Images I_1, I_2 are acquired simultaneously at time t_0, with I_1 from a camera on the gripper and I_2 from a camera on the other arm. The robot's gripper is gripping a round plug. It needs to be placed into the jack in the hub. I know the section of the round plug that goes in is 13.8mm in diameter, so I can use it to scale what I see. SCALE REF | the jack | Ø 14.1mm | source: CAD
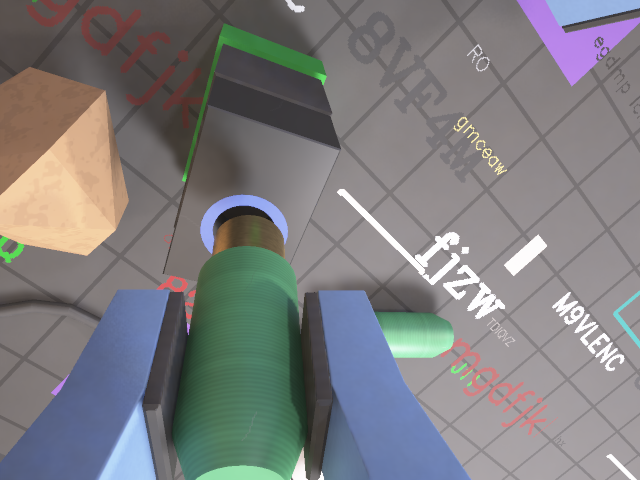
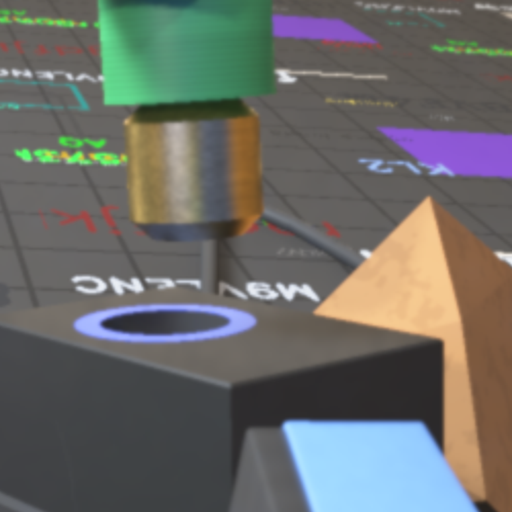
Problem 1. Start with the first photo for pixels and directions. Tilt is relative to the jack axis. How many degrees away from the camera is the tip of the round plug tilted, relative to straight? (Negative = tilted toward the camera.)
-2°
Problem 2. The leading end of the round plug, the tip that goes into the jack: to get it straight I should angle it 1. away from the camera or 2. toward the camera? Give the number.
1
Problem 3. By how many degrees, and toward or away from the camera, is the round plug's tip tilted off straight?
2 degrees, toward the camera.
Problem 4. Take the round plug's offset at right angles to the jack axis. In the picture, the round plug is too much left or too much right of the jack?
Too much right
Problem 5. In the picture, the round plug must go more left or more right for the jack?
More left
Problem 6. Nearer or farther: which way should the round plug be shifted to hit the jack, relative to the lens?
Farther
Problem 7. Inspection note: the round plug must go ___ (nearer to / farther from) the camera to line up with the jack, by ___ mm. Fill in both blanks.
Farther from, 5.4 mm
